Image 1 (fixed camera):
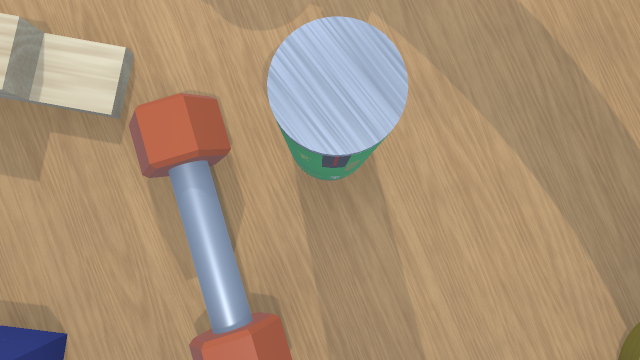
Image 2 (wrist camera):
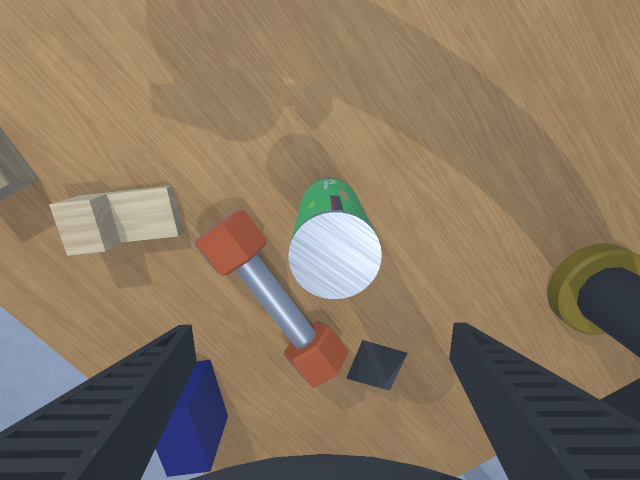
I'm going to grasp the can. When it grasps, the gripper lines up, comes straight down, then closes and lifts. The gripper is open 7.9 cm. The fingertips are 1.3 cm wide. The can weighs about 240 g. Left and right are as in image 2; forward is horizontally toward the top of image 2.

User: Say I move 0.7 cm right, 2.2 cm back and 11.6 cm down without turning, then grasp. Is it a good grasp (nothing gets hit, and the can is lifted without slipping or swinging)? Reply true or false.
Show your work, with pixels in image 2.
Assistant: Open fingertips: (271, 265) and (394, 264)
Their height above the table: 11.3 cm
Way in: clear.
The fingers overlap it by 2.1 cm from their tips.
Width at the pads: 5.1 cm
Once gripped, the pads press on it about 10° from head-on.
Weight: about 240 g
Center of mass: (331, 225), 1.3 cm horizontally from the middle of where it's gripped
The pads can hold that.
Answer: true
